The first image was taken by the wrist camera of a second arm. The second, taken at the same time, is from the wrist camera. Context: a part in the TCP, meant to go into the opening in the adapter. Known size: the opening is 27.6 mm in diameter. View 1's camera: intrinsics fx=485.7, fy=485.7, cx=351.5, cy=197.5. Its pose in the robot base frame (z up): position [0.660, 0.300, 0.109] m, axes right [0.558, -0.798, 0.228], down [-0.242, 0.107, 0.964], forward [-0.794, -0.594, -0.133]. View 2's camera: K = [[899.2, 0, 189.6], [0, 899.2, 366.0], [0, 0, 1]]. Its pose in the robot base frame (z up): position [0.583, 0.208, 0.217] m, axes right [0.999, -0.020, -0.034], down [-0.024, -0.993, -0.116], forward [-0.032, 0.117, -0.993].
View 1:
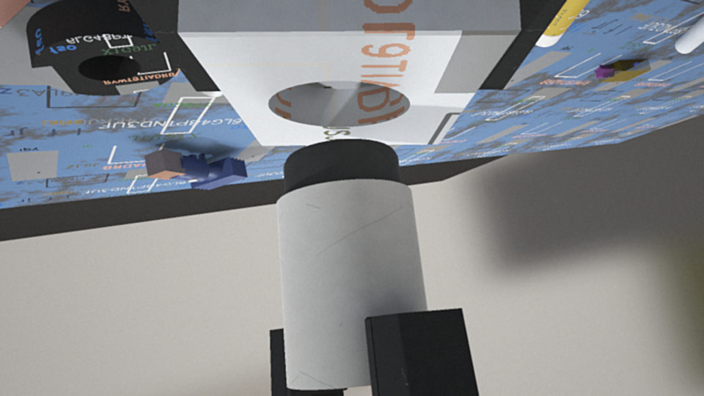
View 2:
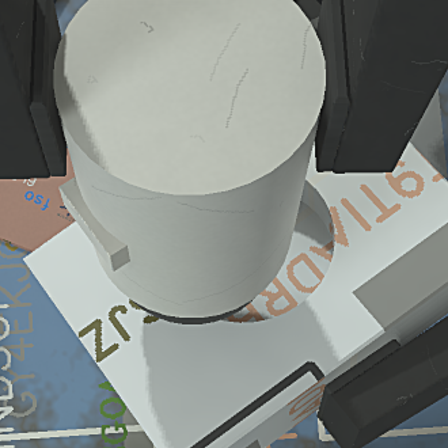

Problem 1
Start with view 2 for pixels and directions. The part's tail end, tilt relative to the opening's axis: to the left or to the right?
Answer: right

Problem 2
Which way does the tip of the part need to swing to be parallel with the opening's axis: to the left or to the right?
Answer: right

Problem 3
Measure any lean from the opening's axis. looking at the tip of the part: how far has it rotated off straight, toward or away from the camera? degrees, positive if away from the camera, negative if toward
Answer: +2°

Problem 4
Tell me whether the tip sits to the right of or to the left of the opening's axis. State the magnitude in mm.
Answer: 8.4 mm left

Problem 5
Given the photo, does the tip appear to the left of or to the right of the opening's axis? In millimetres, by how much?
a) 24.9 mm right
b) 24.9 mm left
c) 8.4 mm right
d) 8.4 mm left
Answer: d

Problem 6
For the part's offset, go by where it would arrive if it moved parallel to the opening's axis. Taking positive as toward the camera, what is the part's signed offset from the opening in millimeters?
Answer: +3.0 mm

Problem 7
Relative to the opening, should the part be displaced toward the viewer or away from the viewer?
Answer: Away from the viewer
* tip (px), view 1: [340, 159]
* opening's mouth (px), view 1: [339, 107]
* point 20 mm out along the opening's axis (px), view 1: [339, 208]
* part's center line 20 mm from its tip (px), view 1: [349, 253]
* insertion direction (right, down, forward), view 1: [-0.01, -0.99, 0.14]
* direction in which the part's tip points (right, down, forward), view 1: [-0.10, -0.96, 0.26]
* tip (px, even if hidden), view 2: [192, 250]
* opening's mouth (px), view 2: [246, 240]
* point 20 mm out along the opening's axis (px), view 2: [231, 178]
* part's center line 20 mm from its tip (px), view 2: [191, 185]
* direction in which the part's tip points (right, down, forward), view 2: [0.01, 0.29, 0.96]
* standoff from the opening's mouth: 8.5 mm
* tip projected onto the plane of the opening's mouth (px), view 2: [201, 273]
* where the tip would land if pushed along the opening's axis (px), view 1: [340, 120]

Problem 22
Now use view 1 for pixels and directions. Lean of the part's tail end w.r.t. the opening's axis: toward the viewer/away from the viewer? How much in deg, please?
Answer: 7° toward

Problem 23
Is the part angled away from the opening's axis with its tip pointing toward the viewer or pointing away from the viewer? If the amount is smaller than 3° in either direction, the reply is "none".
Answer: away

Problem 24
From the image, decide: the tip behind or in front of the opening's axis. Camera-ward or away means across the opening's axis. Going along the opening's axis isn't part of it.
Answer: behind

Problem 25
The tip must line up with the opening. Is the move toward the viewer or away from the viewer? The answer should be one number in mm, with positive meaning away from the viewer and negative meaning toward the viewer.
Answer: -8.9
